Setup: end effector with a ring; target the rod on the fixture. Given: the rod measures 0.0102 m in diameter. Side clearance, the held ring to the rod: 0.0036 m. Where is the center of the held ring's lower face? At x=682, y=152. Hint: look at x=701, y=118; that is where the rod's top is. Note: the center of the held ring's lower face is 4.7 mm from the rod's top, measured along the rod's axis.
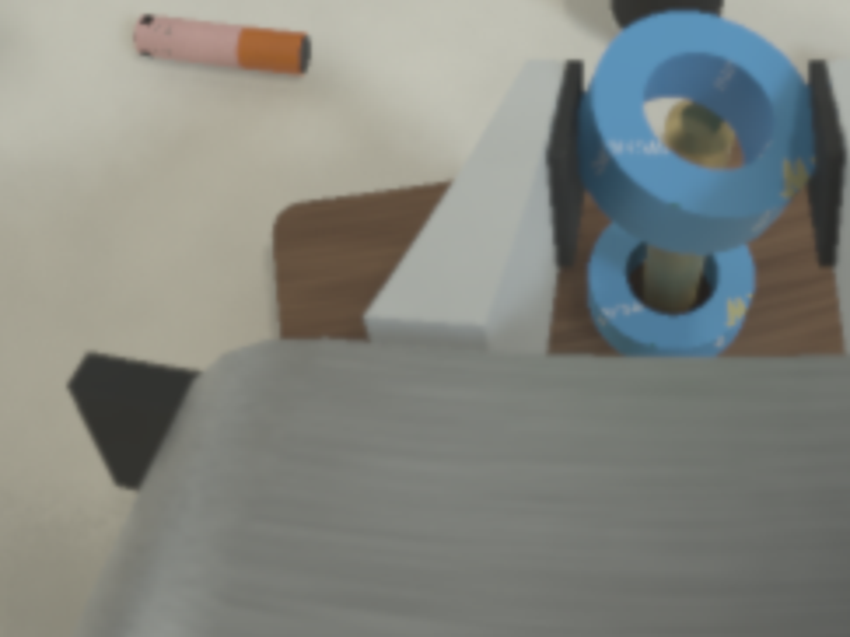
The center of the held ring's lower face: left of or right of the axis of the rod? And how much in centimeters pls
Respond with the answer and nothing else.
left, 0.18 cm
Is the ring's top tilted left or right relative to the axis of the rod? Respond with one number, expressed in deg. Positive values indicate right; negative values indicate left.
13
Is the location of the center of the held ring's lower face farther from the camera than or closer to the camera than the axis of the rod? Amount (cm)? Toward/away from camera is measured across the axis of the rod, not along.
closer, 0.89 cm
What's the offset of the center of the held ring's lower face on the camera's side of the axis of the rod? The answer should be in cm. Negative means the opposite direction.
0.89
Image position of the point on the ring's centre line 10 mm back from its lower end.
x=706, y=115
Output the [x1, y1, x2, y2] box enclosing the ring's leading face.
[571, 59, 787, 255]
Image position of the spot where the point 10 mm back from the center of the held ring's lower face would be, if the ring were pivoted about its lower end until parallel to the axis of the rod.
x=689, y=112
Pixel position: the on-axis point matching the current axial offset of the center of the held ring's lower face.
x=705, y=100
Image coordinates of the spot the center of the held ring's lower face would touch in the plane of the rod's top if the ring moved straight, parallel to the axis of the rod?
x=679, y=169
